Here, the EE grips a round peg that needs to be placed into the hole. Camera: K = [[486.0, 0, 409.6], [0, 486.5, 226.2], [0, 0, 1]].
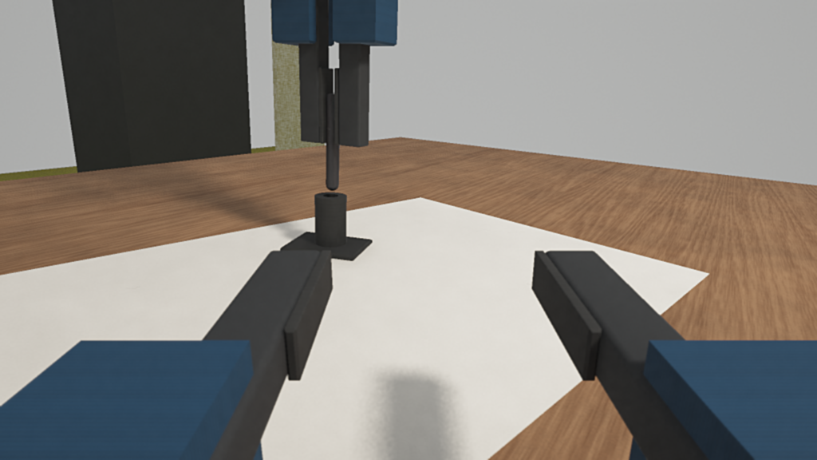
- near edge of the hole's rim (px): (330, 197)
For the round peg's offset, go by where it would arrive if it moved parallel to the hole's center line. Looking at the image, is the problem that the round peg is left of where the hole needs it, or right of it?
It's right of it.
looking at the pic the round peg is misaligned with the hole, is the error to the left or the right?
to the right
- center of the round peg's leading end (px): (332, 190)
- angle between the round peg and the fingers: 1.4°
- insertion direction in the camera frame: [-0.05, 0.96, 0.28]
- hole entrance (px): (330, 195)
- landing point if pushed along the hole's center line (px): (332, 196)
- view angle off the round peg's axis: 77.2°
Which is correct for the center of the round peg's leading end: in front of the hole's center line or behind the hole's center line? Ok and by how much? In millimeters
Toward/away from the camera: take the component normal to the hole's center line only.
Can't tell exactly from this view: somewhere between 4.0 mm in front and 6.0 mm behind. I'd look again from closer, or from another side.
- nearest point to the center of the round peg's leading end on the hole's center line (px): (330, 190)
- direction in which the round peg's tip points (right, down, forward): [-0.06, 0.96, 0.29]
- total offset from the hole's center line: 1.5 mm
